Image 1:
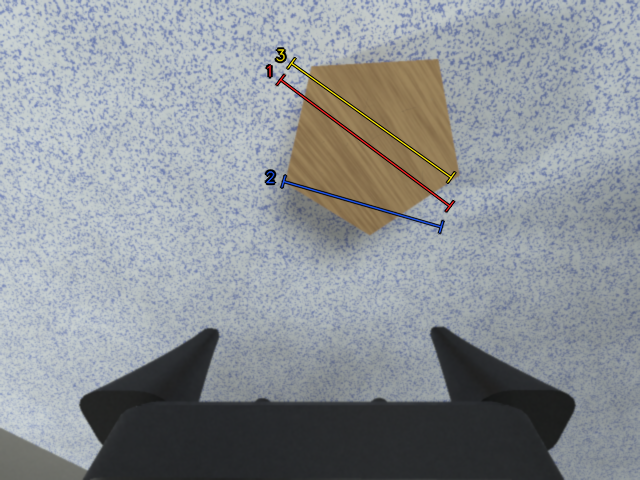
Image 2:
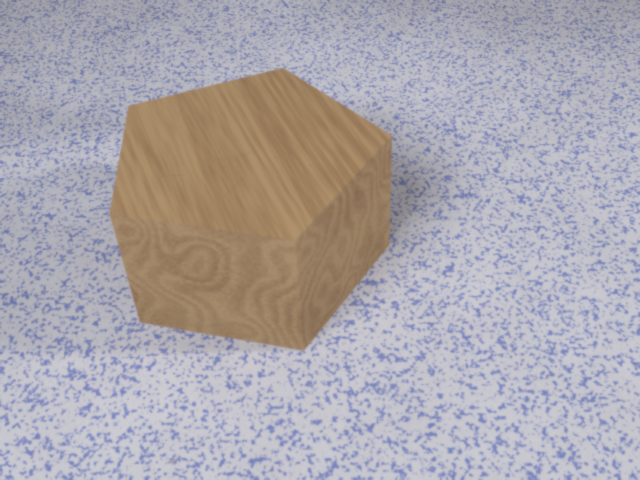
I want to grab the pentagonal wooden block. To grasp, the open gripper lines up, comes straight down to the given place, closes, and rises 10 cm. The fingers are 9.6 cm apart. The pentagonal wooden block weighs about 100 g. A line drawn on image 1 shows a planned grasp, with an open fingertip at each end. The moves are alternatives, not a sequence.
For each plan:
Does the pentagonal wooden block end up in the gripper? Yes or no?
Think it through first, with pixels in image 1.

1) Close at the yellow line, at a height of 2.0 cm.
Open fingertips: [291, 63] and [451, 177]
Way in: clear.
The fingers overlap it by 2.1 cm from their tips.
Width at the pads: 7.8 cm
Once gripped, the pads press on it about 5° from head-on.
Weight: about 100 g
Center of mass: [366, 141], 1.0 cm horizontally from the middle of where it's gripped
The pads can hold that.
Answer: Yes

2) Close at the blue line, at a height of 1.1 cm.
Open fingertips: [283, 181] and [441, 227]
Way in: clear.
The fingers overlap it by 3.1 cm from their tips.
They meet a corner or a slope.
That's too steep for friction to hold.
Answer: No
